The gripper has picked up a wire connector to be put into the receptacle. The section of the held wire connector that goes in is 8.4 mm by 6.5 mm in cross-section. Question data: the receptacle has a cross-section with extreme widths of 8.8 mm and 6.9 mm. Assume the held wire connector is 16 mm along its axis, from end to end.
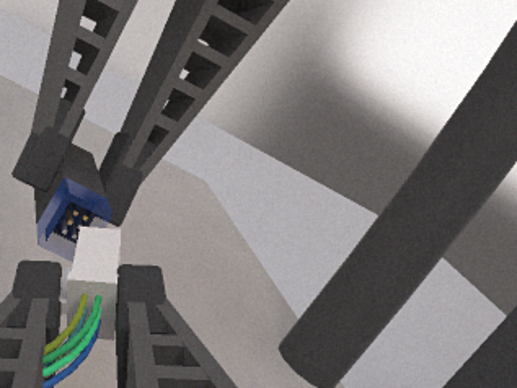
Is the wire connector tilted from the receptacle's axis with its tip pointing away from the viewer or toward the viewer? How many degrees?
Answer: 4° toward
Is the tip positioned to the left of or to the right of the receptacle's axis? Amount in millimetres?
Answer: 3.5 mm right
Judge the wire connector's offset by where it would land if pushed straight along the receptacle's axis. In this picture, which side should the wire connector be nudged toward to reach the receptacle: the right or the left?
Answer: It should be nudged toward the left.
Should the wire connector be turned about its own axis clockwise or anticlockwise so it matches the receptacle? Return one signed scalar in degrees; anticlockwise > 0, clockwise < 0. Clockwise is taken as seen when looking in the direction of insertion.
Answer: -28
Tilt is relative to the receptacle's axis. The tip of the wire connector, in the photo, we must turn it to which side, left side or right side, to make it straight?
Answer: left
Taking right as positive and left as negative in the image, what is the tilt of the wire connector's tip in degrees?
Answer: 12°
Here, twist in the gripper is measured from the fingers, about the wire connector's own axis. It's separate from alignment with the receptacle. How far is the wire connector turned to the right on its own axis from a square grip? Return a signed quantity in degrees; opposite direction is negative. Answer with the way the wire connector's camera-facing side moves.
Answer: 0
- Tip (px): (100, 249)
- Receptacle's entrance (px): (74, 229)
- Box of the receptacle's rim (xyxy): [45, 200, 104, 258]
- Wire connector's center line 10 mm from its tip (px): (94, 285)
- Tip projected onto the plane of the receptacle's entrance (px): (93, 223)
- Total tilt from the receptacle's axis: 13°
